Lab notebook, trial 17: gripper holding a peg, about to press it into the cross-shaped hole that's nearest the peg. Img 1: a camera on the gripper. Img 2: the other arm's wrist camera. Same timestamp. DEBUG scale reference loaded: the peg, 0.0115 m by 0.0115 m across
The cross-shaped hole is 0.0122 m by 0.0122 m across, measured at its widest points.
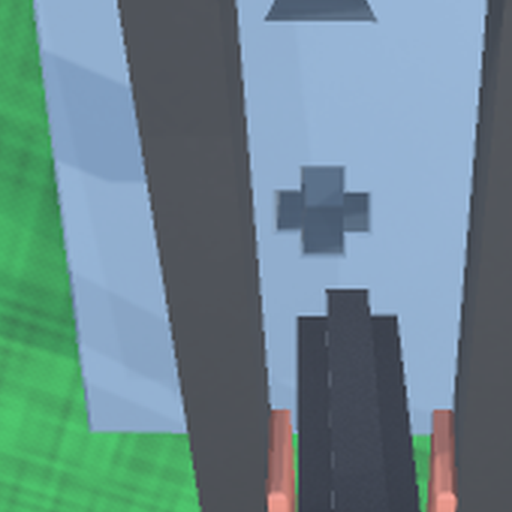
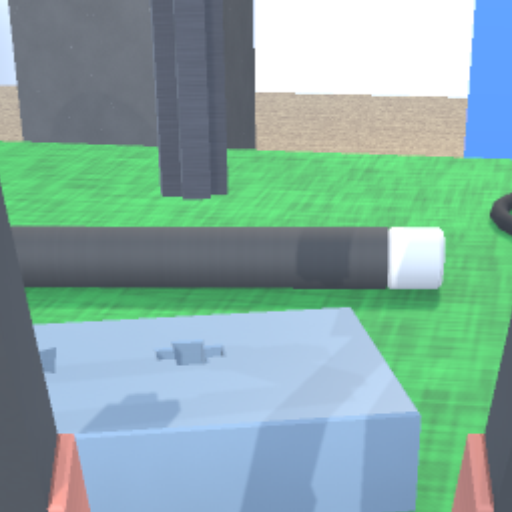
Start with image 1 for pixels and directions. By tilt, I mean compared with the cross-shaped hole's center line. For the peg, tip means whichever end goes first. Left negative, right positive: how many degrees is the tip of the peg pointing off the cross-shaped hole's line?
-2°

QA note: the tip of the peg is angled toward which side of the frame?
Left

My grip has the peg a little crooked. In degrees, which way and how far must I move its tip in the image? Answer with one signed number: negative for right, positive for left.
-2°

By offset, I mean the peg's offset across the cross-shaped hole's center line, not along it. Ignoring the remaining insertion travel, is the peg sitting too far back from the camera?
Yes.

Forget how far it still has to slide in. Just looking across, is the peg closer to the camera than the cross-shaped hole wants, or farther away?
farther away

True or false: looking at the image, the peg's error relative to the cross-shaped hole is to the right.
True
